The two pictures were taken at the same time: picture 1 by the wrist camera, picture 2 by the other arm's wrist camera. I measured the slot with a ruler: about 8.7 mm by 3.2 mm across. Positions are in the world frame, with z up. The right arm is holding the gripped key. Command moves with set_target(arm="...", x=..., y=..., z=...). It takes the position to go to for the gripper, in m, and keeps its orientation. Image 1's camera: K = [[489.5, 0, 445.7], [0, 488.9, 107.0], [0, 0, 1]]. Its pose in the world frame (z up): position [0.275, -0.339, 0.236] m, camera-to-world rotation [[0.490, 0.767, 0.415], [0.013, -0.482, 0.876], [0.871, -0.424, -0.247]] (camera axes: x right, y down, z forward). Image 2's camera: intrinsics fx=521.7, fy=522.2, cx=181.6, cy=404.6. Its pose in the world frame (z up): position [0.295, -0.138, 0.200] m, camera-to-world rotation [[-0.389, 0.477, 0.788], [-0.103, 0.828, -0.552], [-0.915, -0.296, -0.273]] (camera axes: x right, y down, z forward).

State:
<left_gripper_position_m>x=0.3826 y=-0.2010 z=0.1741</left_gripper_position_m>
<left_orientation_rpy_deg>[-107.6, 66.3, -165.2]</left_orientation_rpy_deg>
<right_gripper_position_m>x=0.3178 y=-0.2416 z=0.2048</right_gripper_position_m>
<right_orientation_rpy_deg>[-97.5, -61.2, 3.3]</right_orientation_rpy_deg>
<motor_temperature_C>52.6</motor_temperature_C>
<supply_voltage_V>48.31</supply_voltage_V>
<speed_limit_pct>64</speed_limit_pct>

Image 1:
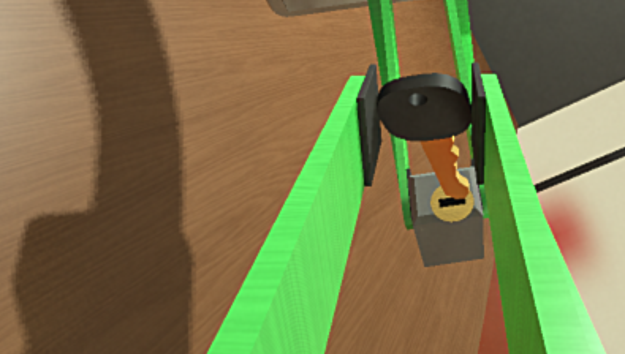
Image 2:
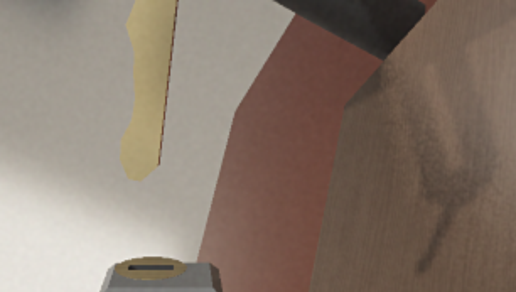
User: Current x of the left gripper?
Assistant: 0.3826

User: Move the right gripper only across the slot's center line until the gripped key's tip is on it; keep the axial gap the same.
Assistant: set_target(arm="right", x=0.3144, y=-0.2366, z=0.2028)

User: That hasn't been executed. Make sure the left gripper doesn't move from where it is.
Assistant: set_target(arm="left", x=0.3826, y=-0.2010, z=0.1741)
